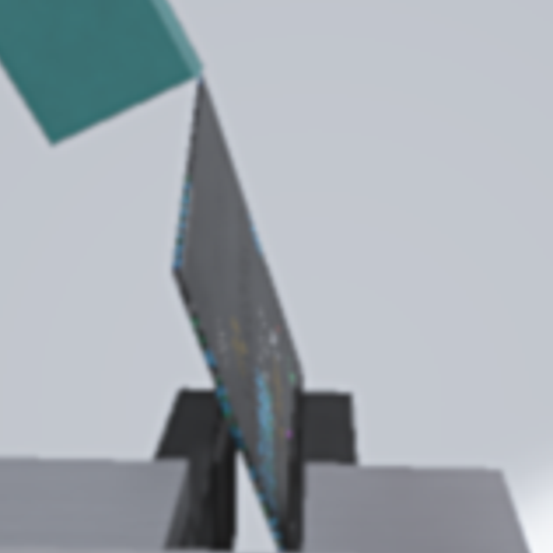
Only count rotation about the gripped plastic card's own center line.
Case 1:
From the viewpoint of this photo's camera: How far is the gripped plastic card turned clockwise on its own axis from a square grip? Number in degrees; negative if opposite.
-18
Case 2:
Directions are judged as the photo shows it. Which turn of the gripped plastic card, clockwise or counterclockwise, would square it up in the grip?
Clockwise
